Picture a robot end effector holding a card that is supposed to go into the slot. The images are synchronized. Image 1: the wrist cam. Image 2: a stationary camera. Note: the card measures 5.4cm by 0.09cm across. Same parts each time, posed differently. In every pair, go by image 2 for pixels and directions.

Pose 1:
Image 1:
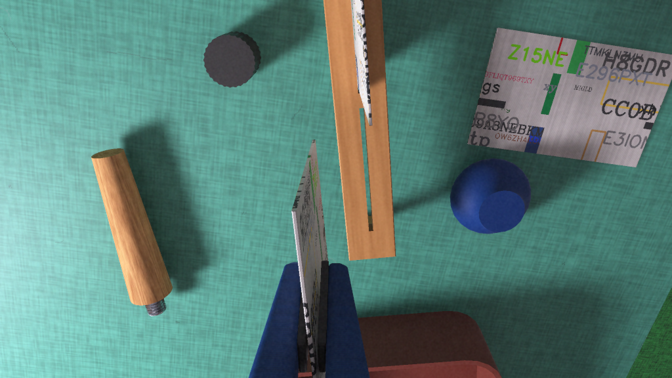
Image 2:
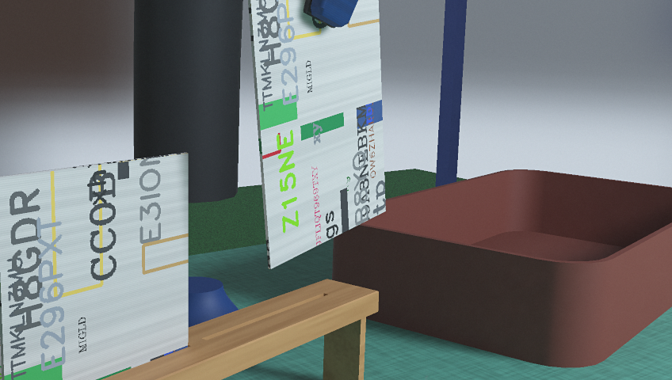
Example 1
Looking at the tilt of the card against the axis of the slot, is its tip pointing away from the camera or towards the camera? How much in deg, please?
6 deg away
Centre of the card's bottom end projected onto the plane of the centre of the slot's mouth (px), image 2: [329, 325]

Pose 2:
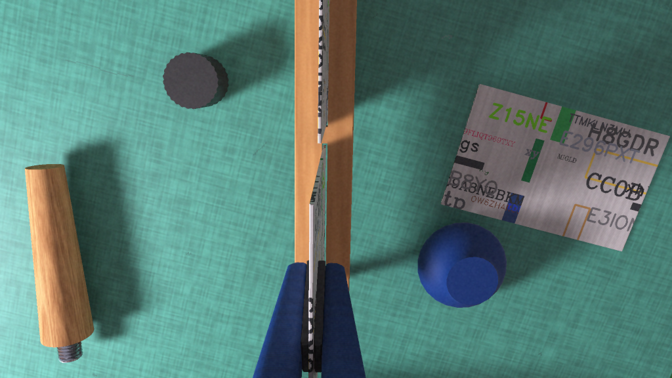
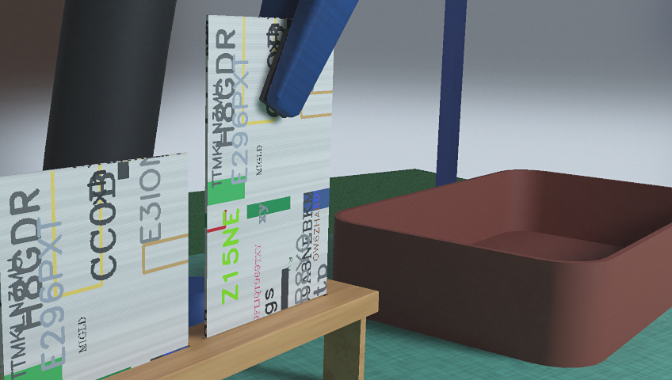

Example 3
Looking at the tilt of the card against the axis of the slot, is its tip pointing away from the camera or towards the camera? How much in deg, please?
0 deg
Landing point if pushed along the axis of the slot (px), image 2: [270, 314]
